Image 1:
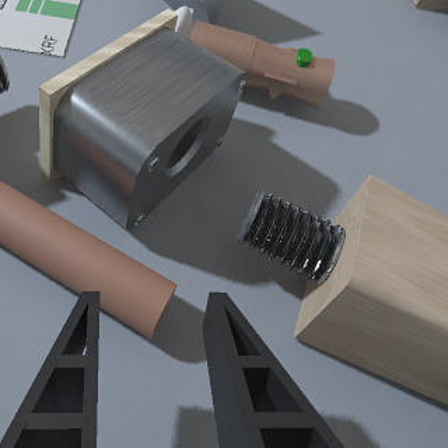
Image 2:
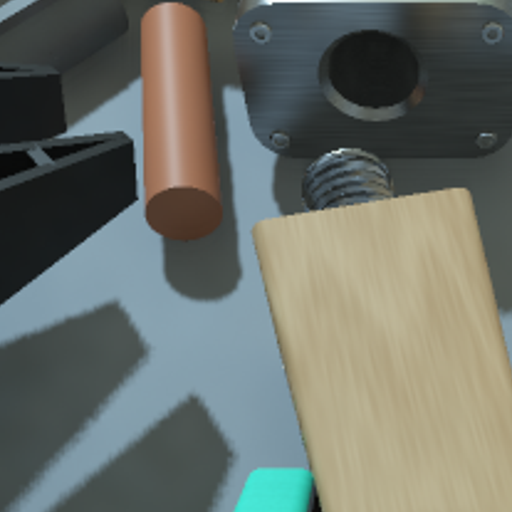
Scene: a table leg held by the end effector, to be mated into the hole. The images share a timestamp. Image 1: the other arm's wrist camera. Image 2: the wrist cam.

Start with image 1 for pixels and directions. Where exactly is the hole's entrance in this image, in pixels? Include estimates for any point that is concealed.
[188, 147]
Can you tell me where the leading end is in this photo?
[248, 215]
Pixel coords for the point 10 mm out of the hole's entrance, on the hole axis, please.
[218, 167]
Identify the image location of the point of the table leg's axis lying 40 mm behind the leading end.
[405, 291]
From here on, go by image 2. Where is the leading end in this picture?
[345, 181]
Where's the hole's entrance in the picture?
[373, 77]
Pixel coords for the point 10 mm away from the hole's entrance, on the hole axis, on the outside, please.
[371, 113]
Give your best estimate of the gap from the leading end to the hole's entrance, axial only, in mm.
23.4 mm
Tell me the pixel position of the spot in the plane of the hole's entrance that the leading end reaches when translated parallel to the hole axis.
[352, 94]
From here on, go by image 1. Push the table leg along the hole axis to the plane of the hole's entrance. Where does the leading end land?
[177, 163]
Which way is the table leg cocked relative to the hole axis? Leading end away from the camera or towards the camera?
Towards
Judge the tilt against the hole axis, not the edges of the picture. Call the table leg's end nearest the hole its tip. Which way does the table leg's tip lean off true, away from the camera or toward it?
Toward
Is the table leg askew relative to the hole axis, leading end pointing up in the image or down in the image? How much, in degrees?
Down, 10°
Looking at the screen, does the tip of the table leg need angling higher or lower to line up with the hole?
Higher
